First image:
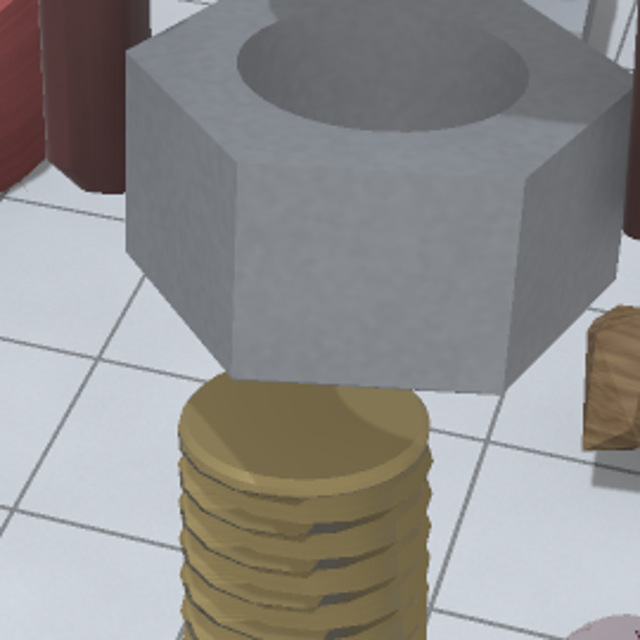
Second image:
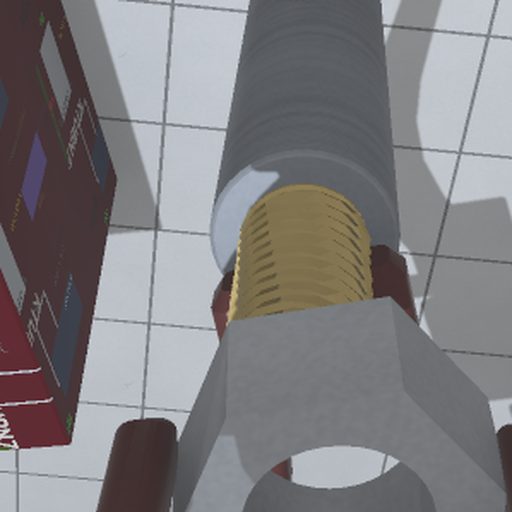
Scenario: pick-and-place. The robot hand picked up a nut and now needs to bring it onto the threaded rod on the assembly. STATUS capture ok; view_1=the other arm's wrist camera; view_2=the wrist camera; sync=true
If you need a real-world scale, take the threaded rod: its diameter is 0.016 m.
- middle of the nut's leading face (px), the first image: [369, 269]
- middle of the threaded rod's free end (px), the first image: [304, 413]
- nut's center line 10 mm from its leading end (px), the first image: [379, 121]
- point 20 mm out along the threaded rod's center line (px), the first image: [304, 111]
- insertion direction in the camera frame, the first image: [0.00, 0.92, 0.39]
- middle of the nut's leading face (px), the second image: [331, 418]
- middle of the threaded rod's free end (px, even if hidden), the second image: [297, 387]
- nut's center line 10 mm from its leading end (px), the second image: [336, 494]
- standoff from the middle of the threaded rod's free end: 8.9 mm
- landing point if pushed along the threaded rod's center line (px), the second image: [331, 364]
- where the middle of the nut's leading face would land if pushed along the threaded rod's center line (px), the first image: [367, 397]
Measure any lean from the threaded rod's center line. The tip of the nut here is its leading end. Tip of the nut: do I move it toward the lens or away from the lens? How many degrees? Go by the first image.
Toward the lens, 4°
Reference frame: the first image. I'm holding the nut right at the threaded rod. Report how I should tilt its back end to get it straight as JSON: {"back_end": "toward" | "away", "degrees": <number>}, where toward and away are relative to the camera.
{"back_end": "away", "degrees": 4}
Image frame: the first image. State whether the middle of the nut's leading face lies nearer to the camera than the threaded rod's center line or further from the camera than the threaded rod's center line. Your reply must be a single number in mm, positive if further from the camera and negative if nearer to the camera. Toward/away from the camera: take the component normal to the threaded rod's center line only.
+2.1
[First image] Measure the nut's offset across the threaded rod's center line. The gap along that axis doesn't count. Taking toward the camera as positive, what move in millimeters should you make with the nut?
2.1 mm
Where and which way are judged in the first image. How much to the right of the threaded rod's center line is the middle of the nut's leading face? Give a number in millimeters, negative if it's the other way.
+3.9
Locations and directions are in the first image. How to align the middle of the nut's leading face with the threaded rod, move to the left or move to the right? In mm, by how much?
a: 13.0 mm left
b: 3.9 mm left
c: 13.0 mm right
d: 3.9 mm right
b
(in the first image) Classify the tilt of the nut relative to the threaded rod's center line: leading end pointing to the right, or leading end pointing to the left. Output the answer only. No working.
left
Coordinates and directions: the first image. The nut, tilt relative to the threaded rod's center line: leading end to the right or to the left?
left
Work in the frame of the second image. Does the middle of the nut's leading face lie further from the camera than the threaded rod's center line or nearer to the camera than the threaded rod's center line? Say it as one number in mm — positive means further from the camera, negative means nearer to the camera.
-2.8
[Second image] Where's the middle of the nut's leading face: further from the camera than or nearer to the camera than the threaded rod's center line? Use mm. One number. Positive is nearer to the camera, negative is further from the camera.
+2.8
